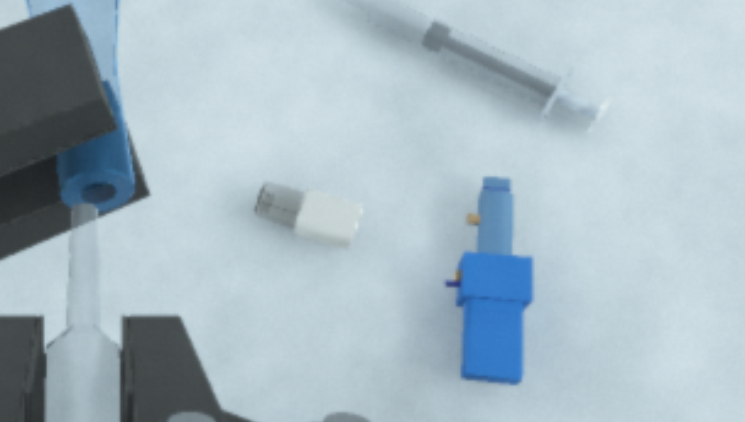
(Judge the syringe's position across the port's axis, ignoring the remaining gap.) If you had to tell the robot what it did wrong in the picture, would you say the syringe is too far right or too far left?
I'd say it's too far left.
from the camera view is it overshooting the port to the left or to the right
to the left
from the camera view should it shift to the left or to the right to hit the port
to the right
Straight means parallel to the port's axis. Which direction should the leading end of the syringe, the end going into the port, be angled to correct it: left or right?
left
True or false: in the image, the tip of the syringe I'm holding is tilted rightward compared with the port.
True
